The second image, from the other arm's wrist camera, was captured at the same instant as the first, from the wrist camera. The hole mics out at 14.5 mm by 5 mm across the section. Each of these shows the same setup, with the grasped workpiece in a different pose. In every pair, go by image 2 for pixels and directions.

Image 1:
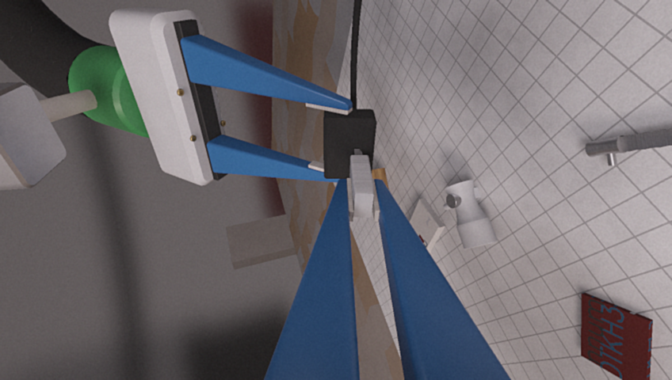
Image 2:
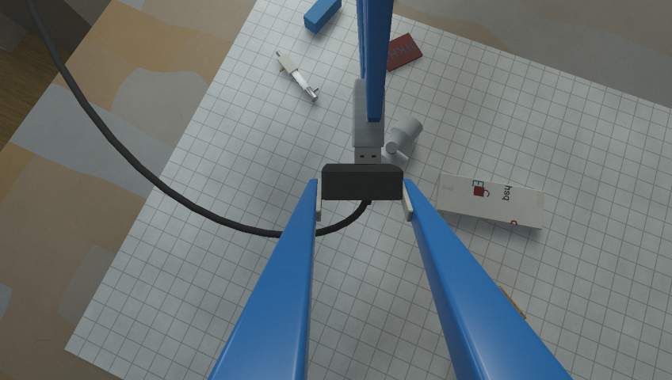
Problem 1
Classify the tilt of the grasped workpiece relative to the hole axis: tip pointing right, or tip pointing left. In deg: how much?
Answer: 0.0°
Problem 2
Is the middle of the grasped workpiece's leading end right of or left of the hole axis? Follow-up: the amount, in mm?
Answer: 0.0 mm
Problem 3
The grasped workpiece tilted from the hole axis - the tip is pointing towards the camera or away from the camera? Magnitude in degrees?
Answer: 0.0°
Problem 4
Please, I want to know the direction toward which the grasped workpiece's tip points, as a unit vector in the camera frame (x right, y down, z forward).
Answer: [0.00, 0.99, 0.15]
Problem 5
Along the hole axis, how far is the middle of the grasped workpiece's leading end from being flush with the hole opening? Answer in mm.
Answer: 0.1 mm

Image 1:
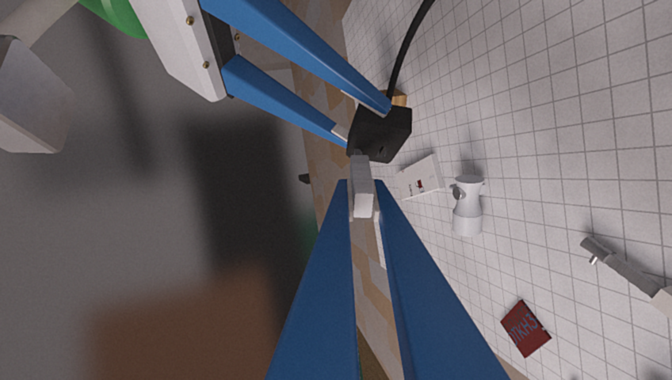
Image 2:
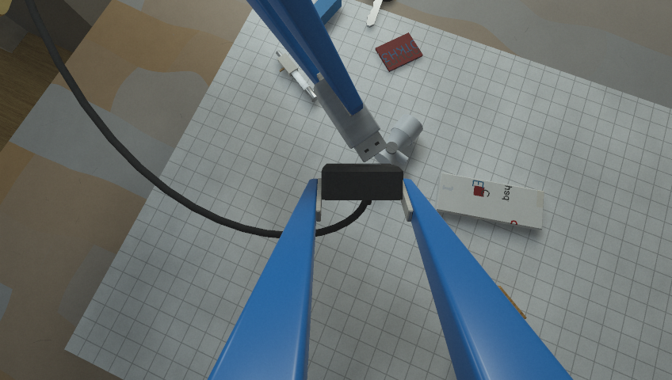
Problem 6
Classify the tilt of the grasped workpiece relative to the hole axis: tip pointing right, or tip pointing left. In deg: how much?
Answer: right, 33.9°
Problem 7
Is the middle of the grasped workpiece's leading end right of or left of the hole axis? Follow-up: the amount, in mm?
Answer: right, 4.1 mm
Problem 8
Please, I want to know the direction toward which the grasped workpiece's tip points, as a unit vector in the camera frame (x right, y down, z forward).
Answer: [0.56, 0.82, 0.10]
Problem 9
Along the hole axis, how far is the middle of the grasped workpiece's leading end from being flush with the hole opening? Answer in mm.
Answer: 5.6 mm

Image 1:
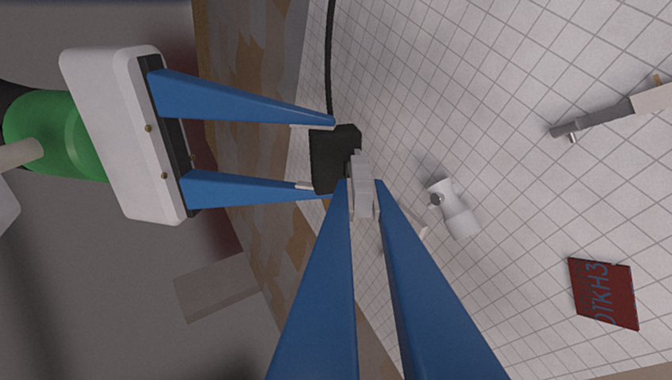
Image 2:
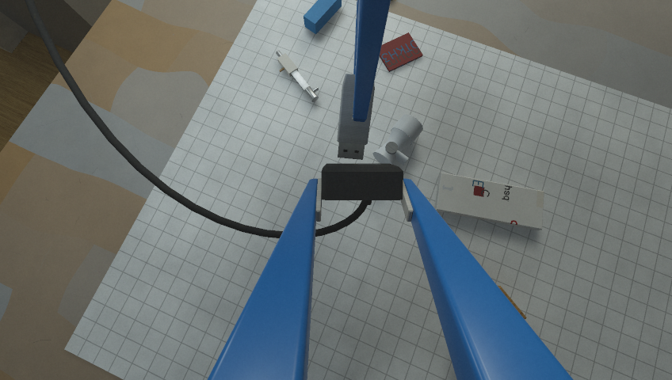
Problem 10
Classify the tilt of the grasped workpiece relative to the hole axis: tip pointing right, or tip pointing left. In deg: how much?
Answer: left, 6.1°
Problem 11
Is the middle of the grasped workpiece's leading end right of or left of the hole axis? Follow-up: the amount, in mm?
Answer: left, 9.4 mm
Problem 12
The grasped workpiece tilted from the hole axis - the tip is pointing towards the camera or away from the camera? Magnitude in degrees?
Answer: away, 12.6°
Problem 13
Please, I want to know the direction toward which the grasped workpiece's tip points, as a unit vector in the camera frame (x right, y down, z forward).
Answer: [-0.09, 0.93, 0.36]
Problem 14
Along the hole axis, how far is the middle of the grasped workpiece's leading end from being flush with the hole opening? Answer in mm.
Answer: 3.3 mm

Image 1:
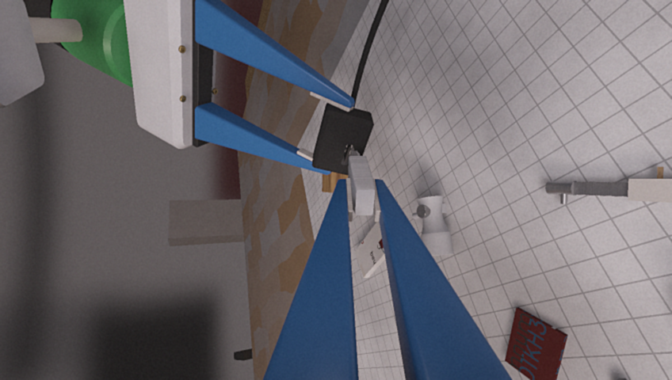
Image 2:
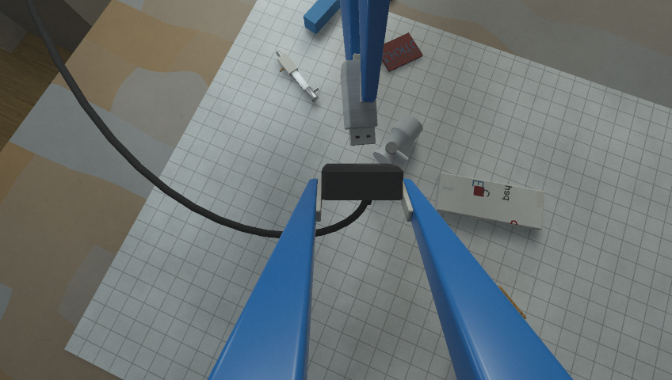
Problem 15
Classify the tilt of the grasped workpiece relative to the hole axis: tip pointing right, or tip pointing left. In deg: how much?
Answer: right, 5.0°
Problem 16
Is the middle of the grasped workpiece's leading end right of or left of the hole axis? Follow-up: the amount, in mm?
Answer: left, 2.9 mm
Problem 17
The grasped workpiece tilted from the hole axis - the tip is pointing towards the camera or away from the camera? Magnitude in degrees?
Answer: towards, 0.8°
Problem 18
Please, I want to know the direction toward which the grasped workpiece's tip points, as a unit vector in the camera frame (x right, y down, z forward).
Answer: [0.08, 0.99, 0.12]
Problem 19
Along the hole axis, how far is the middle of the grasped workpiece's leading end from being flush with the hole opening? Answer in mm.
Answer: 10.4 mm

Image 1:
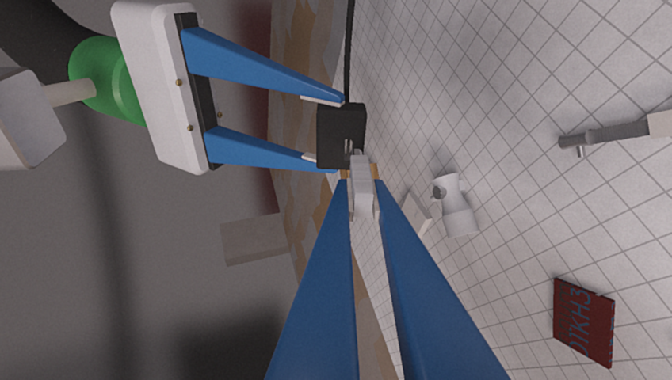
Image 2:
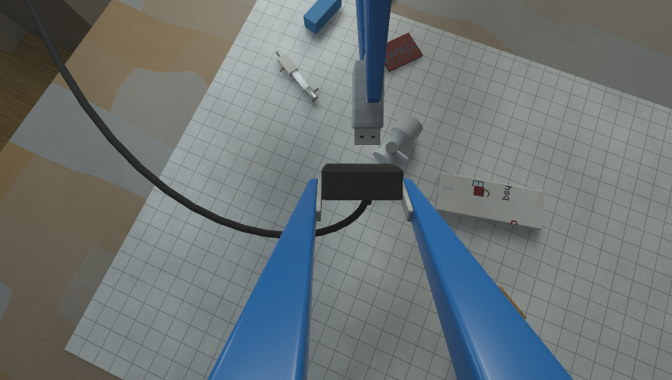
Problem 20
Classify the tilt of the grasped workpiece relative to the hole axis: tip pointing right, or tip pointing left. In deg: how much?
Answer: 0.0°
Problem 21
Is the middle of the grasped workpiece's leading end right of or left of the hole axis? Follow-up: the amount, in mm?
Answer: left, 0.4 mm
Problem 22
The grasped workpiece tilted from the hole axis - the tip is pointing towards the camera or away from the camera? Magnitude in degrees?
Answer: 0.0°
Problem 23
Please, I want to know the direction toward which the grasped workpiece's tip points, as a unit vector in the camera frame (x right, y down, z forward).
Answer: [0.00, 0.99, 0.15]
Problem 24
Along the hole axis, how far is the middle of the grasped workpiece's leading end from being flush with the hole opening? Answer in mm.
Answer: 10.3 mm
